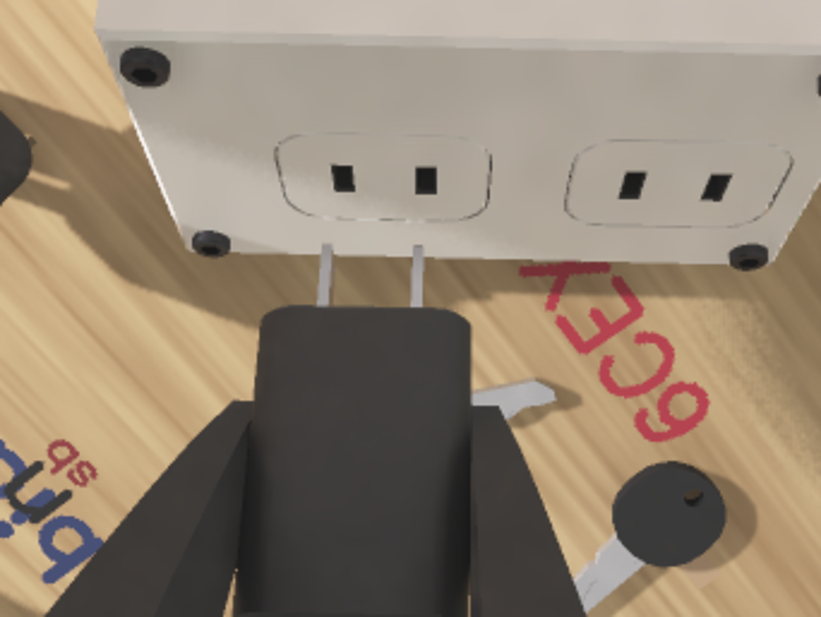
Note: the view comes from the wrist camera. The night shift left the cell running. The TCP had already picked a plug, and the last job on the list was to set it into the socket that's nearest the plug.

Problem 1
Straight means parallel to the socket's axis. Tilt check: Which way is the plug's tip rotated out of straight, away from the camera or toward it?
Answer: The tip is rotated 8° away from the camera.
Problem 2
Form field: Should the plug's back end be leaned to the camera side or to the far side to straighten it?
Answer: The back end should be leaned 8° to the far side.
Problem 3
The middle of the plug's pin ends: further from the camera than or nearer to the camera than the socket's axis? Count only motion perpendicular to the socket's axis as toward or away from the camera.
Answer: nearer
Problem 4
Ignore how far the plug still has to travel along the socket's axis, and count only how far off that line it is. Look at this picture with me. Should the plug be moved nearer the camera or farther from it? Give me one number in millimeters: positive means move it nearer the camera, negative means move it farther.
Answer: -9.4 mm
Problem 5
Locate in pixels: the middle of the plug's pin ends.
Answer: [373, 255]
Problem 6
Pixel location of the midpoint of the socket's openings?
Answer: [384, 180]
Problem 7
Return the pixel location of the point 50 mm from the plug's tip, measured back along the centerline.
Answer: [356, 593]
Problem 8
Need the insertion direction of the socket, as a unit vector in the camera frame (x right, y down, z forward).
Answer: [0.03, -0.95, 0.31]
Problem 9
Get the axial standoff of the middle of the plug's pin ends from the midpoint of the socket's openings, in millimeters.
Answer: 17.7 mm
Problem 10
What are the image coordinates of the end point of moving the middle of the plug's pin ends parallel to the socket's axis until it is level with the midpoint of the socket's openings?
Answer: [379, 146]
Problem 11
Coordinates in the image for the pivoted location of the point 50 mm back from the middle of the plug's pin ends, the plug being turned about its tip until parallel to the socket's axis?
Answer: [356, 606]
